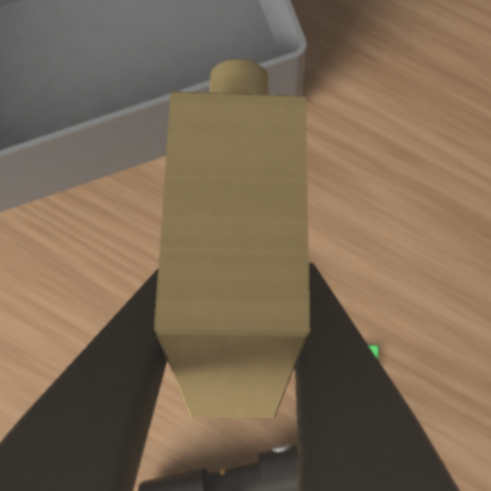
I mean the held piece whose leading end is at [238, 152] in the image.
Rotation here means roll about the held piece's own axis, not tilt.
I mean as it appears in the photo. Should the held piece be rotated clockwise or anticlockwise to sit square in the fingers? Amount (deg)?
Anticlockwise, 3.5°
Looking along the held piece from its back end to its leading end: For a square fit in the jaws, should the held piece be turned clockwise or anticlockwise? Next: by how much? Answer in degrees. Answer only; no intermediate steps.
Anticlockwise, 3.5°
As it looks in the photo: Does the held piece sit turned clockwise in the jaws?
Yes
